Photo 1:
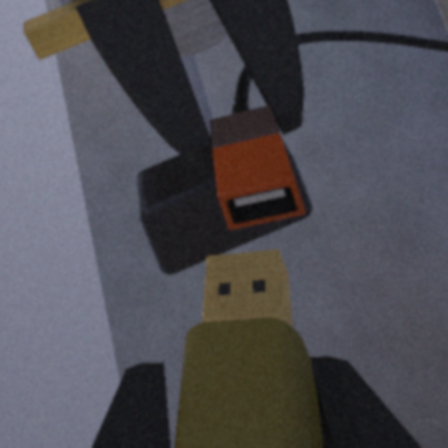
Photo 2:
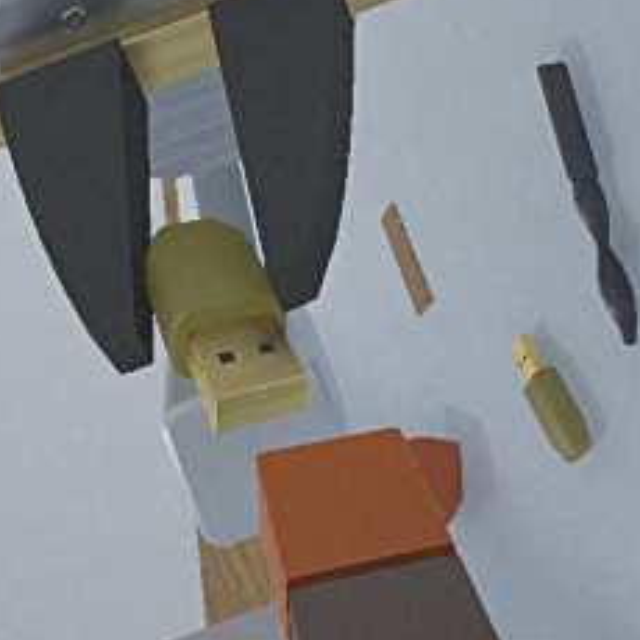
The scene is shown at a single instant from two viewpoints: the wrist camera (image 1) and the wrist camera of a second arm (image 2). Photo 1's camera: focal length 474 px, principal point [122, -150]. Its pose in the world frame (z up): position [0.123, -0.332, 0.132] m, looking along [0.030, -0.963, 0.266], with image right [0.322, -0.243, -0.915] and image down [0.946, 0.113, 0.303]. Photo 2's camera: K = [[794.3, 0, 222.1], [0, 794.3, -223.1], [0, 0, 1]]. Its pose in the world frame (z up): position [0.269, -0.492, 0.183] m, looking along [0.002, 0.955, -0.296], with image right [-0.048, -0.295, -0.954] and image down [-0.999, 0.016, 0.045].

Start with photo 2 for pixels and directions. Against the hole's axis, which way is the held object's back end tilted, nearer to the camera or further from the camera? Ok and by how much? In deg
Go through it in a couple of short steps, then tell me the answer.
Tip at [262, 405]
30 mm back along its center line: [194, 257]
If it were straight, that would be at [222, 256]
The difference has a component of 11.2 px nearer to the camera
At about 6.31 px/mm, that's 11.2 / 6.31 = 1.8 mm
Its back end leans asin(1.8 / 30) = 3° that way, so its tip points further from the camera
Answer: 3° nearer
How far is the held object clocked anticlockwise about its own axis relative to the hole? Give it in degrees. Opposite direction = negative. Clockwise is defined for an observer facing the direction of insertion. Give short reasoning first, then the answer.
Across its tip, its midline runs from [214, 418] to [309, 392]
Matched to the hole, that would run from [214, 420] to [309, 390]
So it's rolled about 3° anticlockwise
Answer: 3
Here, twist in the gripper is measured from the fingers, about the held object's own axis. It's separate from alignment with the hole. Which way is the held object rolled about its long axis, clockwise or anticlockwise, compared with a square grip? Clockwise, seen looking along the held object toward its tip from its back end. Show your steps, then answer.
Across its tip, its midline runs from [214, 418] to [309, 392]
Square in the fingers, that would run from [217, 435] to [306, 376]
So it's rolled about 21° anticlockwise
Answer: Anticlockwise
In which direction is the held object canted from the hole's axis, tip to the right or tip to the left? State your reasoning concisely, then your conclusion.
Tip at [262, 405]
30 mm back along its center line: [194, 257]
If it were straight, that would be at [222, 256]
The difference has a component of 27.5 px to the left
At about 6.58 px/mm, that's 27.5 / 6.58 = 4.2 mm
Its back end leans asin(4.2 / 30) = 8° that way, so its tip points to the right
Answer: Right
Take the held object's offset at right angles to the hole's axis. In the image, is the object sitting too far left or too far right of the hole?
Left
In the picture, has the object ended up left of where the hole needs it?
Yes
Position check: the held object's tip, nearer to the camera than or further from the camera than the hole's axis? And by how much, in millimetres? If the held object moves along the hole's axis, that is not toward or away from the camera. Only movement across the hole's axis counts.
2.6 mm further
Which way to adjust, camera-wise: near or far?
Near.
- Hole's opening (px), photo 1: [261, 205]
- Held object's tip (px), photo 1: [246, 263]
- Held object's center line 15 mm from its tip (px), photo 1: [247, 376]
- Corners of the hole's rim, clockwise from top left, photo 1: [225, 199], [290, 185], [298, 211], [233, 224]
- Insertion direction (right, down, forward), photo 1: [0.11, -0.07, 0.99]
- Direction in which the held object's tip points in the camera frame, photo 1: [0.24, -0.14, 0.96]
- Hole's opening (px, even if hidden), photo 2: [329, 473]
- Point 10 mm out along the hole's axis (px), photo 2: [304, 398]
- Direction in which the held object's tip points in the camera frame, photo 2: [0.30, 0.01, -0.95]
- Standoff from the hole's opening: 14.7 mm
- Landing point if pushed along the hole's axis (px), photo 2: [293, 517]
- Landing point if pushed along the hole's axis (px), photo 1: [235, 192]
